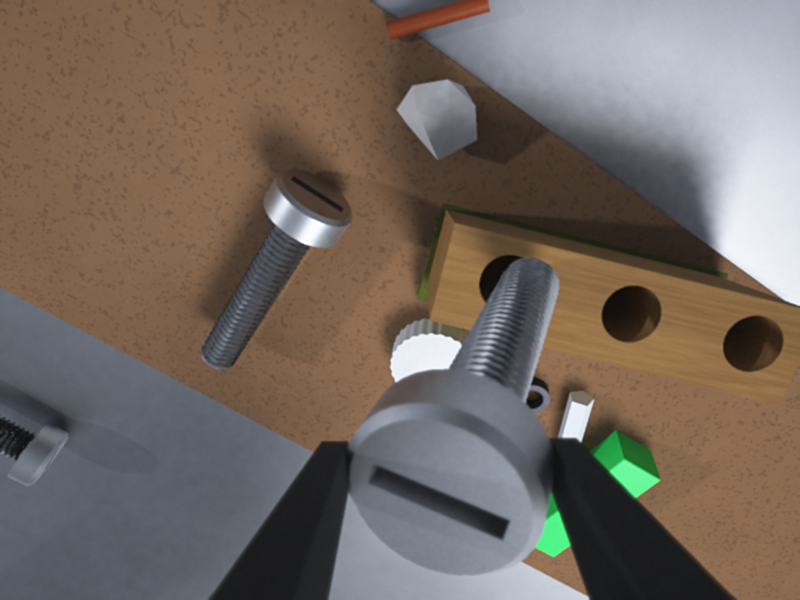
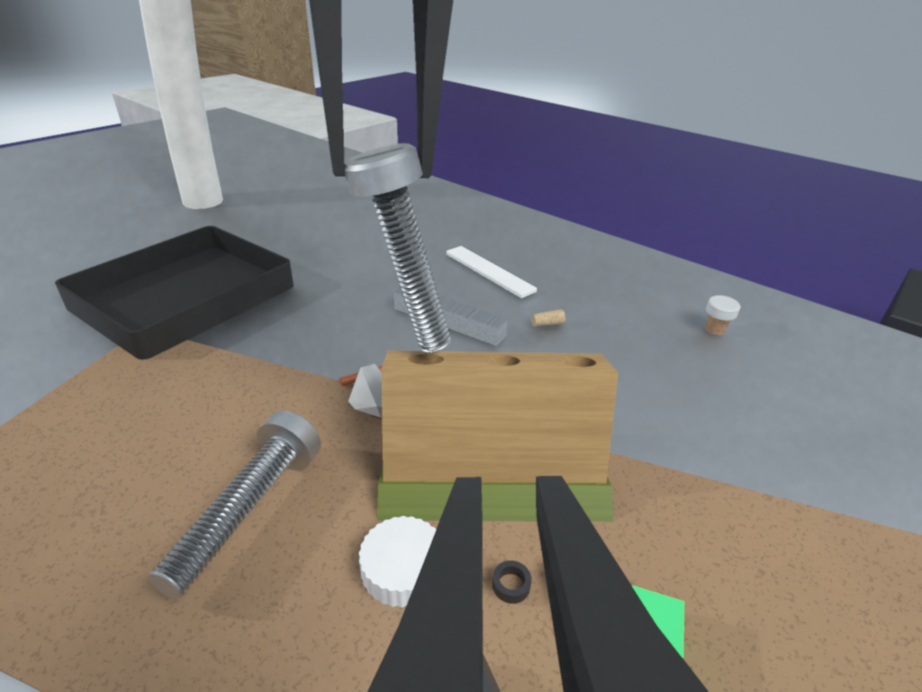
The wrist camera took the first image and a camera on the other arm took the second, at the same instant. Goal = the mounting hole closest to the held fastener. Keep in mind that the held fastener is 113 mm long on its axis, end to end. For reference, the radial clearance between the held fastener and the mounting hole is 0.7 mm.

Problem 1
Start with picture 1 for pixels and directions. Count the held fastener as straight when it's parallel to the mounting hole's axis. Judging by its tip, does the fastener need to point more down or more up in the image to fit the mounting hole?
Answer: down
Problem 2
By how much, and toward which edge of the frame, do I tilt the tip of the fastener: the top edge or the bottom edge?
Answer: 9.9° toward the bottom edge
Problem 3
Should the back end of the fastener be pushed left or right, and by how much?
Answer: Right, 17.9°
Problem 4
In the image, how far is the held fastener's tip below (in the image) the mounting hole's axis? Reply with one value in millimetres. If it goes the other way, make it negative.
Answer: -1.9
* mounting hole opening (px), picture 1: (508, 284)
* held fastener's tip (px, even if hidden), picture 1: (530, 283)
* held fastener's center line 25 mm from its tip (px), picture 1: (518, 311)
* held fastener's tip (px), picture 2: (435, 344)
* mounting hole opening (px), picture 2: (426, 359)
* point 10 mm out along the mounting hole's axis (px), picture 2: (426, 343)
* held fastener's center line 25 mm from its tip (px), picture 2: (424, 307)
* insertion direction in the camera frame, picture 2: [-0.02, 0.96, 0.28]
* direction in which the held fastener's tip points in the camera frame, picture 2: [0.23, 0.83, 0.50]
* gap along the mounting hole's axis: 8.4 mm
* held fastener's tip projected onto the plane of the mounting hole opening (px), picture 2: (435, 357)
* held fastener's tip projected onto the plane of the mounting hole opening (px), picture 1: (526, 279)
